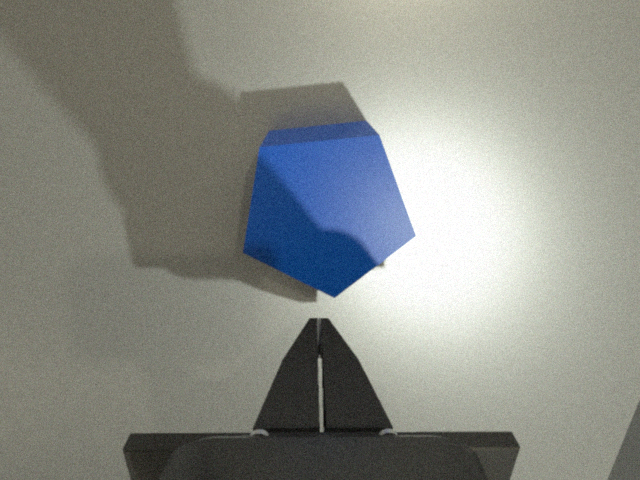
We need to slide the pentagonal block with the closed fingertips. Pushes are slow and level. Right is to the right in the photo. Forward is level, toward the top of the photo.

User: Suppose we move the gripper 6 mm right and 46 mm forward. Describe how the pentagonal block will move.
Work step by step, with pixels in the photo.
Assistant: The push goes from (318, 324) to (334, 227).
In the photo, it goes mostly up.
The center of mass is at (325, 202).
The push's line passes right of the center of mass.
Pushing up, right of the center of mass, turns it counterclockwise.
Answer: It slides, and turns counterclockwise by about 15° (seen from above).

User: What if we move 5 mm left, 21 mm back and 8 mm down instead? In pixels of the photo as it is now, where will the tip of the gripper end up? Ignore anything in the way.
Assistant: (309, 349)

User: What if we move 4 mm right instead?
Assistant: (327, 324)

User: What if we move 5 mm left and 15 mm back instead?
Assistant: (307, 351)

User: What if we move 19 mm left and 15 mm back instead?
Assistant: (277, 351)
